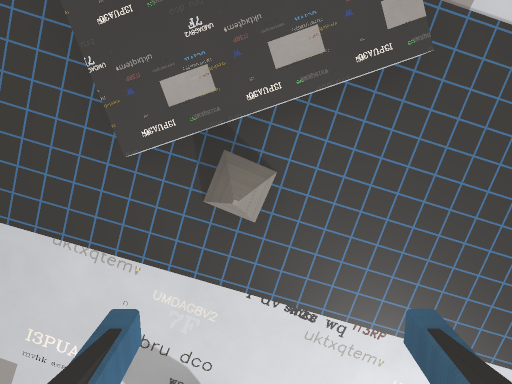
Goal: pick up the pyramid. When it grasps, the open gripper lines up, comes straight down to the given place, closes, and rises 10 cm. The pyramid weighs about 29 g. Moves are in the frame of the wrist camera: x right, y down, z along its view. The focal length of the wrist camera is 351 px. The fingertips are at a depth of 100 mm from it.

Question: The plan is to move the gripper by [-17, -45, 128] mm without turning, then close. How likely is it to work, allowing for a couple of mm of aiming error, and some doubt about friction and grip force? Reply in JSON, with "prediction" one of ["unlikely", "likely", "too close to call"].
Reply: {"prediction": "too close to call"}
